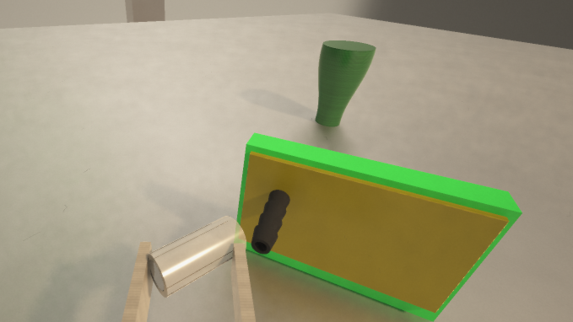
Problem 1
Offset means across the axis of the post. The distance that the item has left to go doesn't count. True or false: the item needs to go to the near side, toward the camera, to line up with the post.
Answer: False

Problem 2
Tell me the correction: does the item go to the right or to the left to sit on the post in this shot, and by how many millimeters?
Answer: To the right, 9.2 millimeters

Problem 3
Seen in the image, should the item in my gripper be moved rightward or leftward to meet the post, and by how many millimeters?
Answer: Rightward, 9.2 mm

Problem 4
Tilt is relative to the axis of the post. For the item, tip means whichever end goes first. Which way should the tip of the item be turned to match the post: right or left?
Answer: Left

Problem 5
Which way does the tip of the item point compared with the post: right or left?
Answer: Right

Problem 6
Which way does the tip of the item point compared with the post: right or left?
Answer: Right
